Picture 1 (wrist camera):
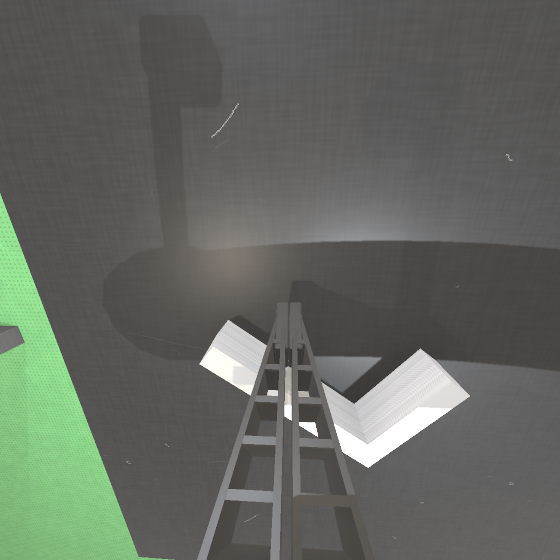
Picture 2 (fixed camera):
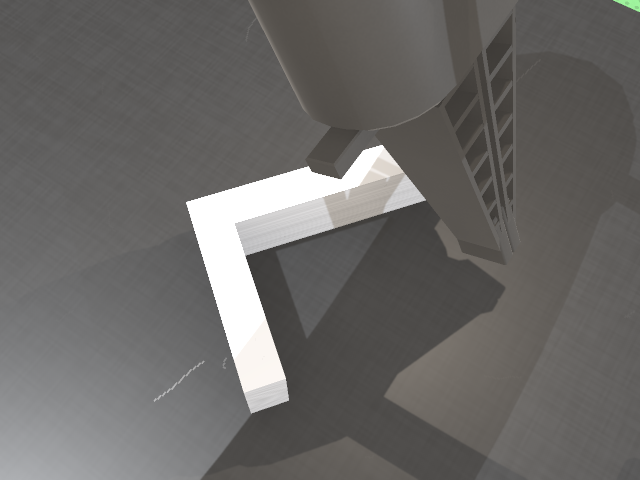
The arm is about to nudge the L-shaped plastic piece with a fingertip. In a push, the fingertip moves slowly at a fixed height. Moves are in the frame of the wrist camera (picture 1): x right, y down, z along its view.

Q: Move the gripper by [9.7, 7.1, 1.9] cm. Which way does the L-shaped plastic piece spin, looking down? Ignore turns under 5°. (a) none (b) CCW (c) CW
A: c

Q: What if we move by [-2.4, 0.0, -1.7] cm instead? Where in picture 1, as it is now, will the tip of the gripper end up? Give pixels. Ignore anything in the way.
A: [240, 318]
